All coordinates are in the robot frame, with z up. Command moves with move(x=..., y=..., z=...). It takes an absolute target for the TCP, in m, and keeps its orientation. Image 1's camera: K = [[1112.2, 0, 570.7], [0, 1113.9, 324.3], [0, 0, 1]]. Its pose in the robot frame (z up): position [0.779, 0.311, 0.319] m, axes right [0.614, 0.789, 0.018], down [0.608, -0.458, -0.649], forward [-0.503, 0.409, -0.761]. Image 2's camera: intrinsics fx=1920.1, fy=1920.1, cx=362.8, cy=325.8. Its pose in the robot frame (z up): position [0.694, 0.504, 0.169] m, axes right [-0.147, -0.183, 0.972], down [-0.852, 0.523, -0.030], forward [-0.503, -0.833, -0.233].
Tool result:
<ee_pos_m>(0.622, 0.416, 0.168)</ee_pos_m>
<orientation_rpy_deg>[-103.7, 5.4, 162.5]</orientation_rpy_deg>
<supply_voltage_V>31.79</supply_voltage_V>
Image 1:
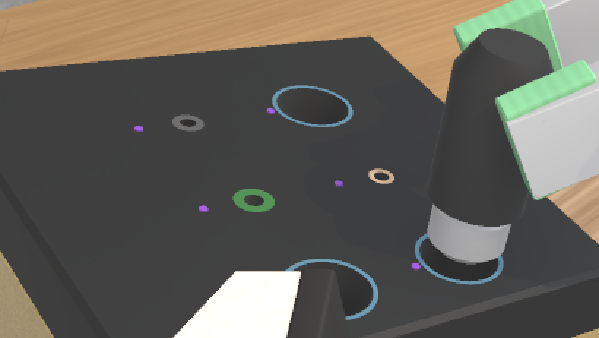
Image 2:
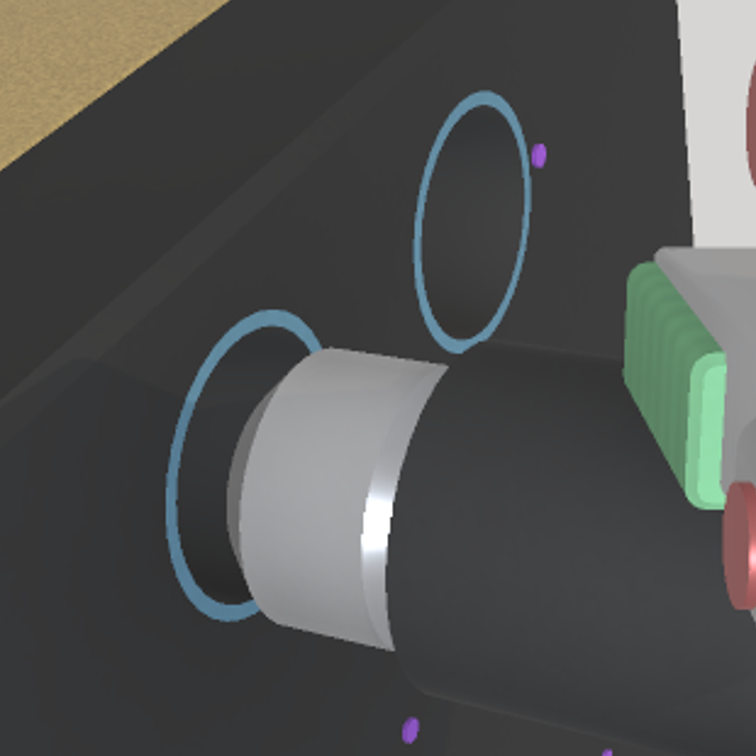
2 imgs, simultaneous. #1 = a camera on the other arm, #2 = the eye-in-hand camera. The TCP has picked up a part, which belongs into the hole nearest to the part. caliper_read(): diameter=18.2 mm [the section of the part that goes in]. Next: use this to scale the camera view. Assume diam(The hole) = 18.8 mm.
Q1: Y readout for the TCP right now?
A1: 0.416 m

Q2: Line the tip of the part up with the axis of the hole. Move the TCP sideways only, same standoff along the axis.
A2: move(x=0.622, y=0.415, z=0.168)
